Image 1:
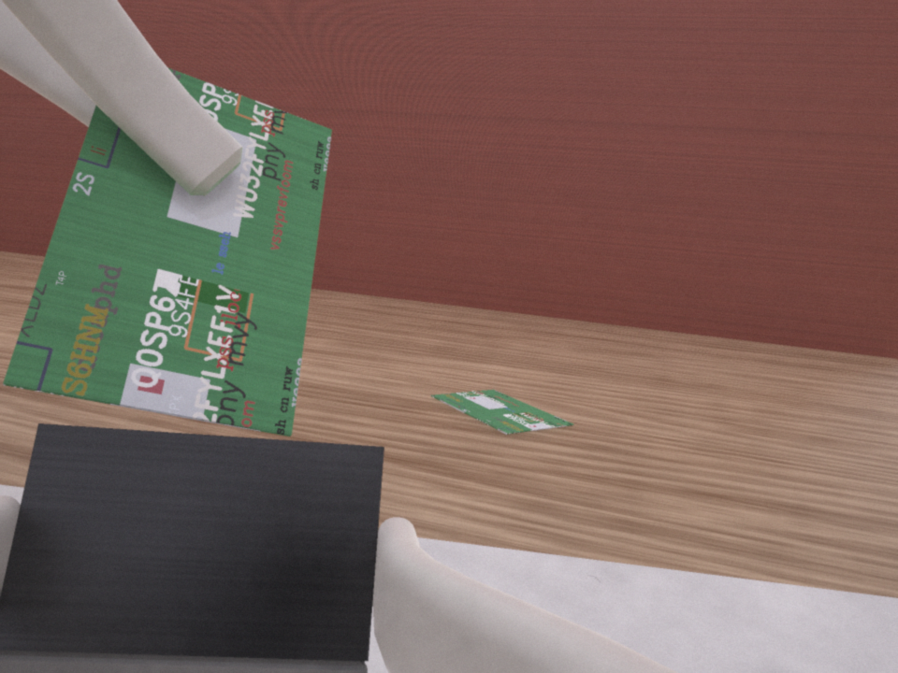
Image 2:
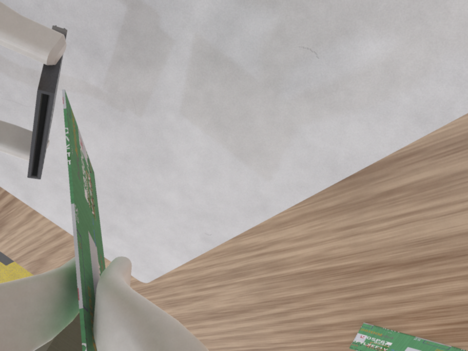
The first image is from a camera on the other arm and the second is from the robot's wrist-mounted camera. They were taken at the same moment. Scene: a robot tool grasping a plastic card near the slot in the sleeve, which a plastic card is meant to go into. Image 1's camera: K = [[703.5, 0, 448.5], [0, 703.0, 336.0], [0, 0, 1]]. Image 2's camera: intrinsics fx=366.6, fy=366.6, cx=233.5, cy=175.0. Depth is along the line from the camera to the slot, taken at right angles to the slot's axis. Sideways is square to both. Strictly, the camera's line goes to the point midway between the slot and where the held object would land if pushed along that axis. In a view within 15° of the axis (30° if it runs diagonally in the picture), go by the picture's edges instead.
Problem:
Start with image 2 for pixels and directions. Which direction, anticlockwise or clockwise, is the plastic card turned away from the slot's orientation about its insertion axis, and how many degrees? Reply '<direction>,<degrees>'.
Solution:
anticlockwise,20
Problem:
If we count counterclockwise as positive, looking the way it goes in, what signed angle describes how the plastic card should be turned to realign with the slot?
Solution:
-20°
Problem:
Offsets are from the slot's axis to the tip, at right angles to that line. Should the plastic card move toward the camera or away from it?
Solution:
away
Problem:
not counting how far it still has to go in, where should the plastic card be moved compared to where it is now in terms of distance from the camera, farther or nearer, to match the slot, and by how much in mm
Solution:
farther, 14.6 mm
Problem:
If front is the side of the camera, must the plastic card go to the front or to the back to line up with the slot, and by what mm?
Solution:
To the back, 14.6 mm.
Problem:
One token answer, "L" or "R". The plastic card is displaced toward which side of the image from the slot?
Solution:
R
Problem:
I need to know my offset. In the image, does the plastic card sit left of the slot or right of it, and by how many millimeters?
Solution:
Right of it, 14.8 mm
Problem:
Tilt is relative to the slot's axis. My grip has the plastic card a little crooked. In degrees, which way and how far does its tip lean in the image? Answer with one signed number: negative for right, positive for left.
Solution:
10°
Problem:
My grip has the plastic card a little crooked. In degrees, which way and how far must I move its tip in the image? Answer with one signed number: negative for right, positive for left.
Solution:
-10°
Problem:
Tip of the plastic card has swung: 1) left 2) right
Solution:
1
